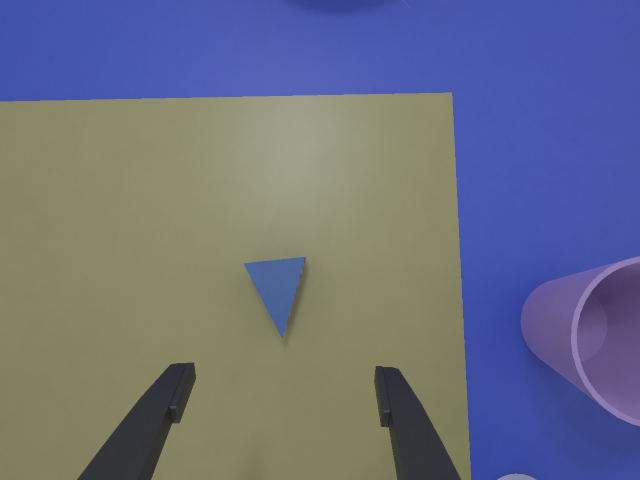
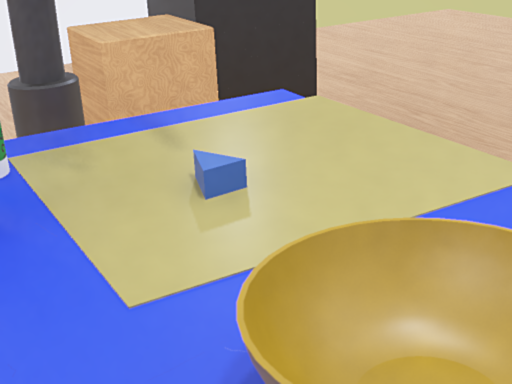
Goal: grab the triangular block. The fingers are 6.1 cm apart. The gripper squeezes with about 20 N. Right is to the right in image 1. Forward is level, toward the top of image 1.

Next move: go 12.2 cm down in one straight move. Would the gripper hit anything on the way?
No
